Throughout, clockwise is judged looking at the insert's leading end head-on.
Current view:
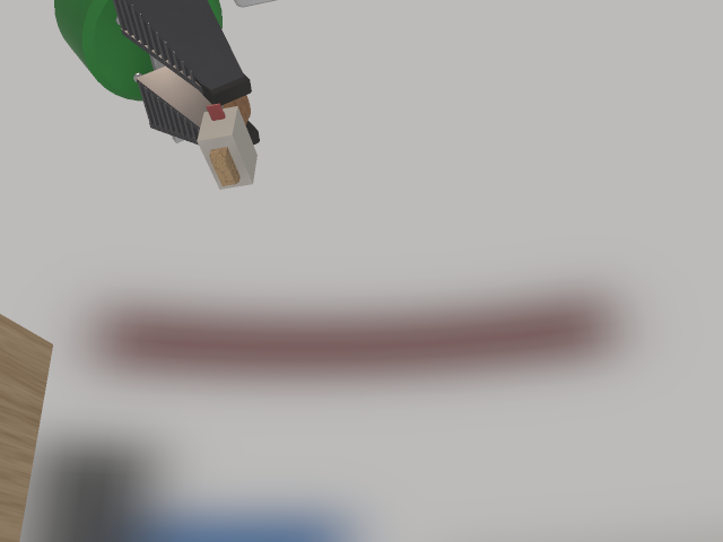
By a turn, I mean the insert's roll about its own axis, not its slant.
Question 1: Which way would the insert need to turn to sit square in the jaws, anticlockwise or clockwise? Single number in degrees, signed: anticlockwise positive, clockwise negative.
-10.8
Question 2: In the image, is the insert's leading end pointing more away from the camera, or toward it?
Toward
